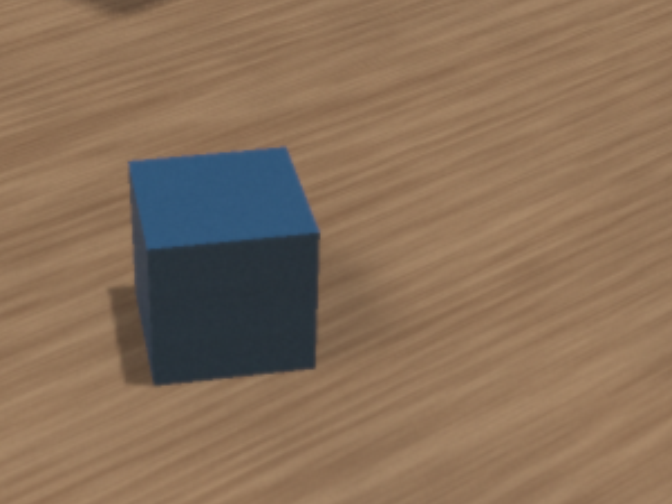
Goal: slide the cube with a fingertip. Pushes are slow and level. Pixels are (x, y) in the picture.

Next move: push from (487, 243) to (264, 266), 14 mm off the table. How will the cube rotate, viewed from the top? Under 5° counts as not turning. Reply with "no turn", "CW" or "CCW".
no turn
